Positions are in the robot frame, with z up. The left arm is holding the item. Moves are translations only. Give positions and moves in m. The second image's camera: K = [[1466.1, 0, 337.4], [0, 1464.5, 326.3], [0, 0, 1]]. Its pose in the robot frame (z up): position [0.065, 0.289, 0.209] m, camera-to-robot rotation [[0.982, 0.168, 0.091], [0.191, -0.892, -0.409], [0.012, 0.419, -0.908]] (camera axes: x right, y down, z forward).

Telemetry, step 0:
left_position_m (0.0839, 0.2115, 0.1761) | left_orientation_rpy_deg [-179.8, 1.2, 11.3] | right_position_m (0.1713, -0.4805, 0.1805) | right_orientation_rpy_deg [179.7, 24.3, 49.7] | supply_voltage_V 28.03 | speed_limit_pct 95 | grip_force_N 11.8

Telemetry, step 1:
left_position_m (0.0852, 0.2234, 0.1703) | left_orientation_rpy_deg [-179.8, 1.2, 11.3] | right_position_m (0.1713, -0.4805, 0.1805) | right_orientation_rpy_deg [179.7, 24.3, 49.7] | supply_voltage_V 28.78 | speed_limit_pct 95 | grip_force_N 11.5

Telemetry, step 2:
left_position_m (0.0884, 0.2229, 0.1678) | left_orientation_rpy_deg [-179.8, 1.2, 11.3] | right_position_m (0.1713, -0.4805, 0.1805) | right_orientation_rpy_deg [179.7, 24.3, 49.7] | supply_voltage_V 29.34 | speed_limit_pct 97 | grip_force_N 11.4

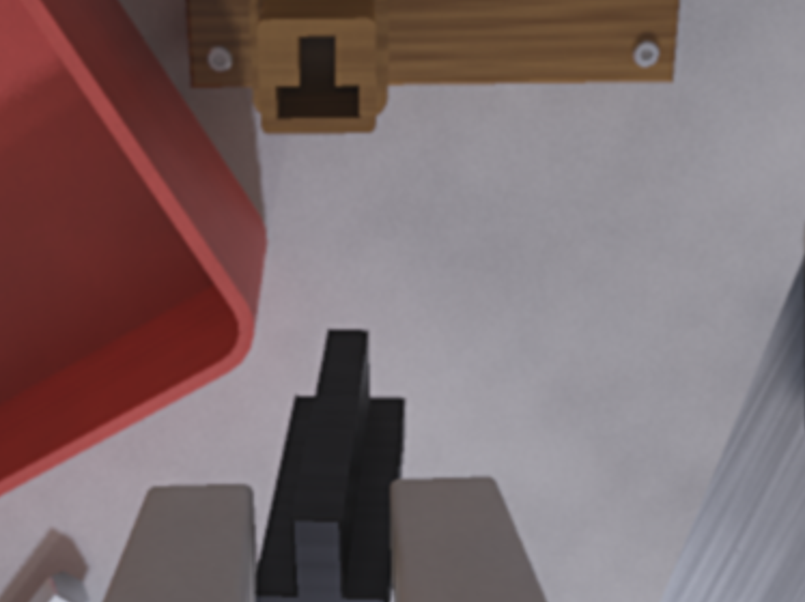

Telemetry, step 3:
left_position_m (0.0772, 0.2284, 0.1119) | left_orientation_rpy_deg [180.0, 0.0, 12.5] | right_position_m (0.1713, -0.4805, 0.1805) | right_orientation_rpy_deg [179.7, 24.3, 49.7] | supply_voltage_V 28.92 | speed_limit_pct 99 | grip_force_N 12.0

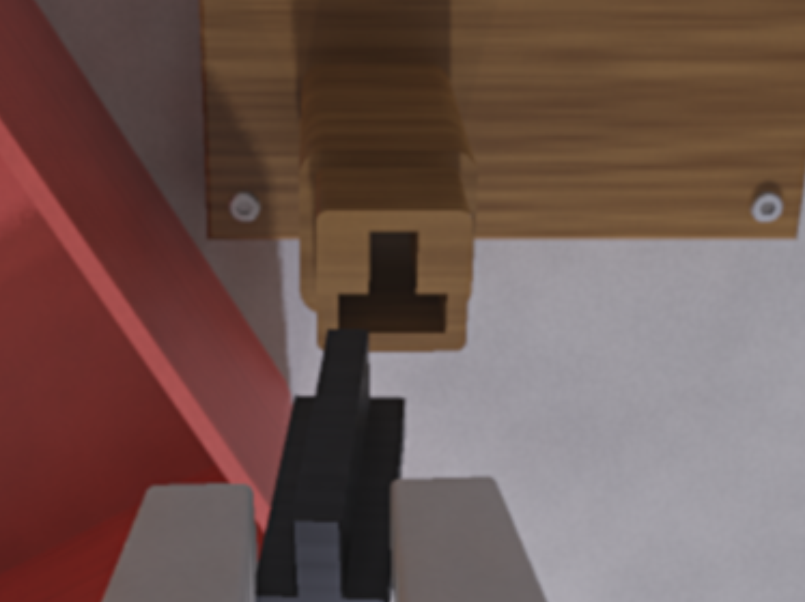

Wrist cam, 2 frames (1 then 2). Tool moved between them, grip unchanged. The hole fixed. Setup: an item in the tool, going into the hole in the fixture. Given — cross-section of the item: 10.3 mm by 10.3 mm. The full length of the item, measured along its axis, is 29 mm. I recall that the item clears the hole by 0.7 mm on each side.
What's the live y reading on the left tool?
0.2284 m
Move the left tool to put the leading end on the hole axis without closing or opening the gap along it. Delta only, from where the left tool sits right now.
(0.0051, 0.0003, 0.0000)
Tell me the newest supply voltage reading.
28.92 V
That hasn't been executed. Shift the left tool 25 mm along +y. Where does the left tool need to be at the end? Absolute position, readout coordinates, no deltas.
(0.0772, 0.2534, 0.1119)
